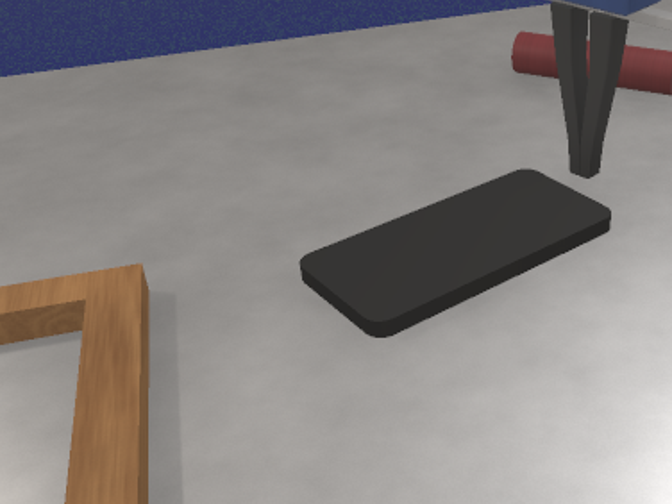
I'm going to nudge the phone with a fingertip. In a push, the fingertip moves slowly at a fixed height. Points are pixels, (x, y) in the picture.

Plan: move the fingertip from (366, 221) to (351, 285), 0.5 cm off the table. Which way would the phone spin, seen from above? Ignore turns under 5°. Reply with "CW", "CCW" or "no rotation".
CCW
